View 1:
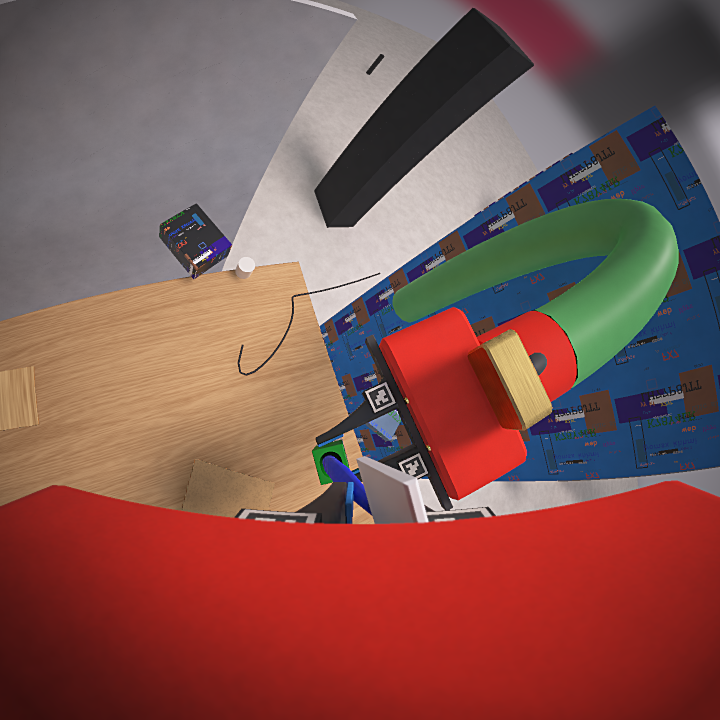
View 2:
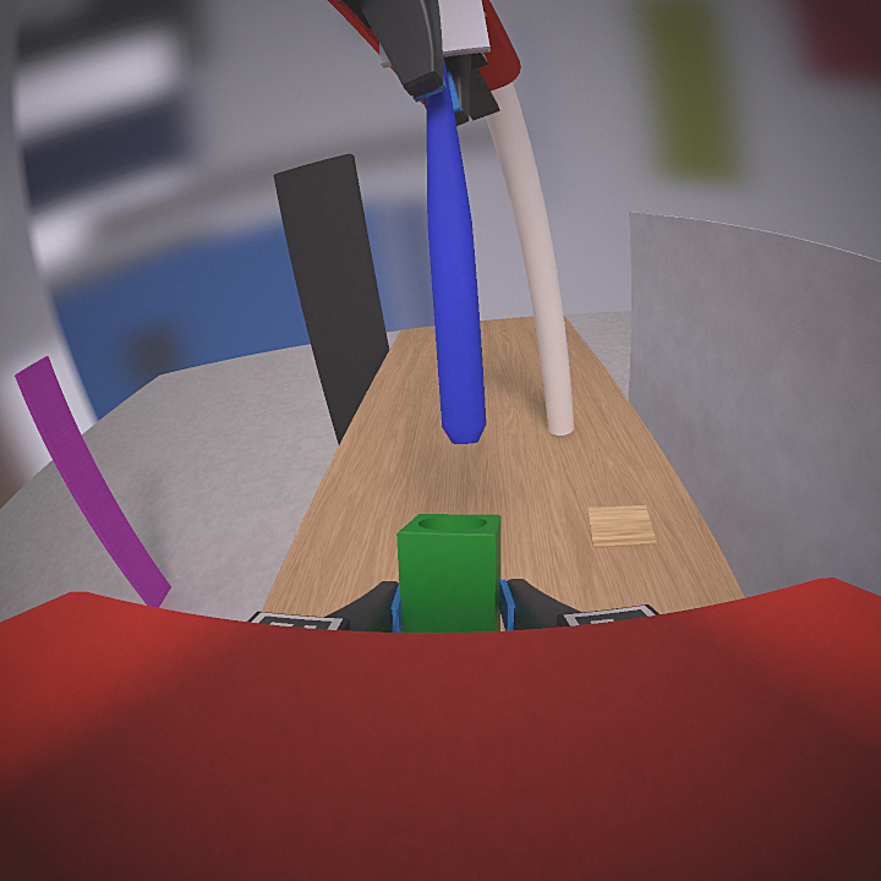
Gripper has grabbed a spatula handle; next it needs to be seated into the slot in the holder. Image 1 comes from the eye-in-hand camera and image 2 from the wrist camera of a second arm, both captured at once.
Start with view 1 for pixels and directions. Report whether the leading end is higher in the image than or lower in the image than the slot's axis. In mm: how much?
Higher, 3.4 mm
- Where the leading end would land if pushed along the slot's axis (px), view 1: (330,459)
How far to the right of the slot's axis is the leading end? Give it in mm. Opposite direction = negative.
-0.8
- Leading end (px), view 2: (465,442)
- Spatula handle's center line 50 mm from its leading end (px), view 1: (343,477)
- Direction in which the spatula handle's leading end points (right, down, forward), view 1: [-0.20, 0.17, 0.96]
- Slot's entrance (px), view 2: (452,522)
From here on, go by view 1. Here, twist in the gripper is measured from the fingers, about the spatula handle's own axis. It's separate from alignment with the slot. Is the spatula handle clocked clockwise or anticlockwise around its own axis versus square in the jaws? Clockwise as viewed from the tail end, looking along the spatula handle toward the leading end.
Anticlockwise
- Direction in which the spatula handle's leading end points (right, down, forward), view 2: [0.07, 0.98, 0.19]
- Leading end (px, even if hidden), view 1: (329,463)
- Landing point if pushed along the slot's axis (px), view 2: (466,523)
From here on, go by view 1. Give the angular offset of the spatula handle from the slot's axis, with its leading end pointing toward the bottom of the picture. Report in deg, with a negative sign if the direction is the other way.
1
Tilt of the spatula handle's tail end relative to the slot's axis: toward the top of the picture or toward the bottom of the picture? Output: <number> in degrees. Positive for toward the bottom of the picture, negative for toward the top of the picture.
-1
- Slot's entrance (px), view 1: (331,464)
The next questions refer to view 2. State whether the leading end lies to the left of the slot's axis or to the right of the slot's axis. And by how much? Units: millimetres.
Right, 3.4 mm
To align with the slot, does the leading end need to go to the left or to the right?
Left
